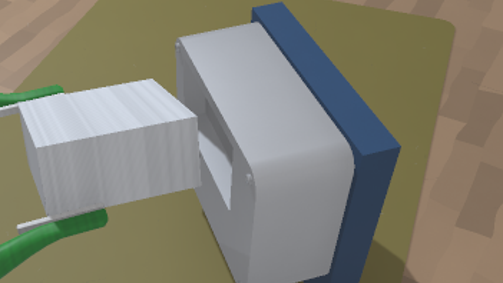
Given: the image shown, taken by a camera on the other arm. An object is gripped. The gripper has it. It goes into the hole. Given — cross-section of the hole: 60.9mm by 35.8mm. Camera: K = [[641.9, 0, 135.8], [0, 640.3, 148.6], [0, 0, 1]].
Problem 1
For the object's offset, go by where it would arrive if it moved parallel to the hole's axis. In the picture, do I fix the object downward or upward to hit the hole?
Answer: Fix it downward in the picture.

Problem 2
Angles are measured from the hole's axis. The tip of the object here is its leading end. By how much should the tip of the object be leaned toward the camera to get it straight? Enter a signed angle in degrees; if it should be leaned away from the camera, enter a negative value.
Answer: 5°

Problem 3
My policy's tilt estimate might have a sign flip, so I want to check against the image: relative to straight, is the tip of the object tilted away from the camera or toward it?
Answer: The tip is tilted away from the camera.

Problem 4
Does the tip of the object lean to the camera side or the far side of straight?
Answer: It leans to the far side, by 5°.
